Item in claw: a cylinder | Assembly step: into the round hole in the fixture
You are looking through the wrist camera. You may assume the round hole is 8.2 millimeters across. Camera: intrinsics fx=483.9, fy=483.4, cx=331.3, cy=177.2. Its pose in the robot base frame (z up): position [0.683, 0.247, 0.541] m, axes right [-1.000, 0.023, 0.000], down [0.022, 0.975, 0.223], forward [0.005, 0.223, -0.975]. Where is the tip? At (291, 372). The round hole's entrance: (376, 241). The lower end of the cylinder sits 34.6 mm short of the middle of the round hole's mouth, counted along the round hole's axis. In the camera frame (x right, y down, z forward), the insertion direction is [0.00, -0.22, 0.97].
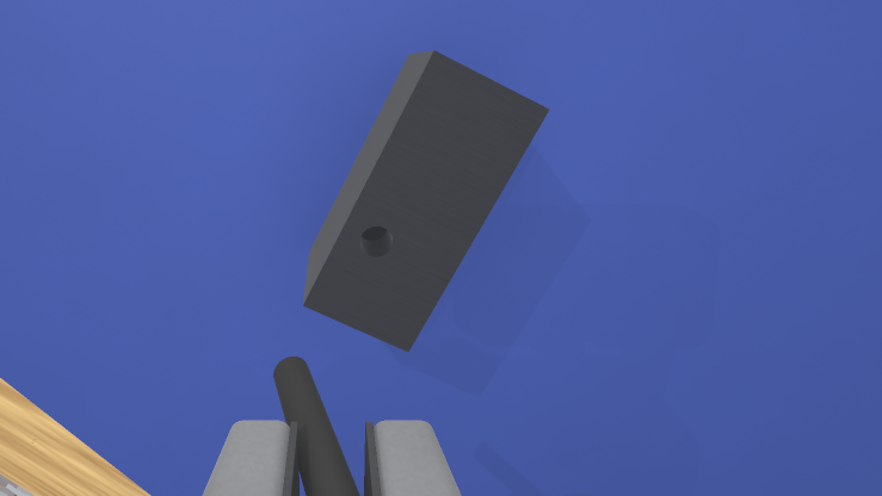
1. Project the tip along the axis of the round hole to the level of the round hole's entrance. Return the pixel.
(302, 289)
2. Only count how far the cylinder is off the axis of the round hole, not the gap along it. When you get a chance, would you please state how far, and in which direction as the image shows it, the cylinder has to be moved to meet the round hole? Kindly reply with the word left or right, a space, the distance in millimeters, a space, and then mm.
right 19.3 mm
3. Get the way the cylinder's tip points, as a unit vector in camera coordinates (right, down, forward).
[-0.27, -0.20, 0.94]
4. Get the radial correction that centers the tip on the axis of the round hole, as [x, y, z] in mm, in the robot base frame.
[-19.1, -12.6, 0.0]
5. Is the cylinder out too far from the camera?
Yes
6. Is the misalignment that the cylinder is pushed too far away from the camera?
Yes
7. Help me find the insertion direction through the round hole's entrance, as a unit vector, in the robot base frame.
[0.00, 0.00, -1.00]
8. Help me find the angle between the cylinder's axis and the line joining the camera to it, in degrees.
35.0°
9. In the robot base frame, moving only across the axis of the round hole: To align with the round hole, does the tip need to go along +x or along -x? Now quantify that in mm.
-x, 19.1 mm
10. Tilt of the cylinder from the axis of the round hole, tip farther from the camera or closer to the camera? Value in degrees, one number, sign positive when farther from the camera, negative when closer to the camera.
0.6
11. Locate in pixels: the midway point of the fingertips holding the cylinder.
(331, 457)
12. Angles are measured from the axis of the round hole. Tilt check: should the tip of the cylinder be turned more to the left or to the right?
right
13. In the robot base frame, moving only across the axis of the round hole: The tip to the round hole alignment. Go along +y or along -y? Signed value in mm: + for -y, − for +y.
12.6
